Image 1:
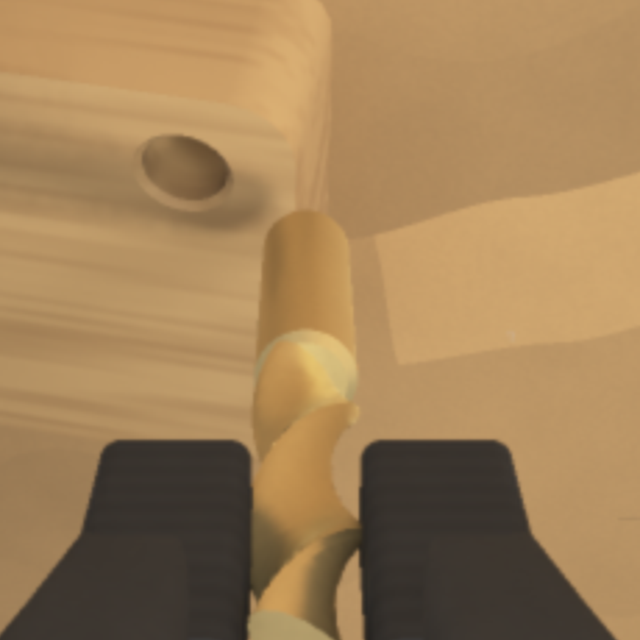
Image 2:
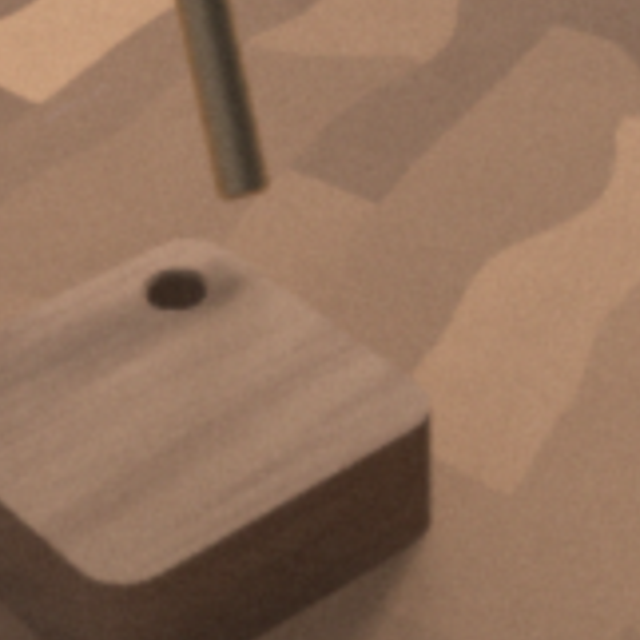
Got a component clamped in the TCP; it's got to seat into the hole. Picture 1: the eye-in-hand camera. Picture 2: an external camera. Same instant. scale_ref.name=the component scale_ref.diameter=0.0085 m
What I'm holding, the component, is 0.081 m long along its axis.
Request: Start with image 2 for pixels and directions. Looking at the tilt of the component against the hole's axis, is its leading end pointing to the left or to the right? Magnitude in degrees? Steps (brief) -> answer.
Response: Leading end at (245, 195)
20 mm back along its center line: (217, 66)
If it were straight, that would be at (238, 83)
The difference has a component of 19.8 px to the left
At about 6.72 px/mm, that's 19.8 / 6.72 = 2.9 mm
Its rear end leans asin(2.9 / 20) = 8° that way, so its leading end points to the right
So: right, 8°

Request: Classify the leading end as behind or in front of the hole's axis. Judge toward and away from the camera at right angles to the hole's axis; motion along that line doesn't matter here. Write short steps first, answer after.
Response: Image 2: leading end at (245, 195), hole at (176, 289)
Image 1: leading end at (305, 248), hole at (182, 173)
Let g be the gap along the axis, d the offset away from image 2's camera, and s the offset to the right in image 2
s ≈ 11.3 mm
In image 2 it looks 13.3 mm out along the axis: 0.8 g + 0.59 d - 0.01 s = 13.3
In image 1 it looks 3.0 mm out along the axis: 0.71 g - 0.66 d + 0.24 s = 3.0
Solving: g = 9.5 mm, d = 9.8 mm
So: behind

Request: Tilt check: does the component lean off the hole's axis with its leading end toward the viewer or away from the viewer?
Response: toward

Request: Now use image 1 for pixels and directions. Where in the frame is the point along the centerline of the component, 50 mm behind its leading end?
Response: (305, 449)

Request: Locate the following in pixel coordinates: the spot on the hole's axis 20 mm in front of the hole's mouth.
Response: (135, 312)

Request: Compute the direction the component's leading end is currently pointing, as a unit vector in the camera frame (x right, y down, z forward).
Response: [0.00, -0.36, 0.93]

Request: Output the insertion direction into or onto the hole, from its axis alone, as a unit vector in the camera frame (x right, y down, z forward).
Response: [0.19, -0.74, 0.64]

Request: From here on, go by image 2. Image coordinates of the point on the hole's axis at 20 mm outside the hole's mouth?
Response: (167, 178)

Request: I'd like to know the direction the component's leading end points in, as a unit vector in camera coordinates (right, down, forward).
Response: [0.21, 0.97, 0.07]

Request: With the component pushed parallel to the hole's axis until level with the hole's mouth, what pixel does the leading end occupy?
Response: (248, 245)

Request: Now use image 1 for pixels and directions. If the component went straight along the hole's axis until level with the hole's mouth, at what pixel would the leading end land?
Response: (323, 184)

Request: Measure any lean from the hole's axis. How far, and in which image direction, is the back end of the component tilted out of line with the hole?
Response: 3° to the right

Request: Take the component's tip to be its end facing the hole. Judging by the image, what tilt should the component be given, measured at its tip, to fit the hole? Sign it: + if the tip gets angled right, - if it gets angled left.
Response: 3°
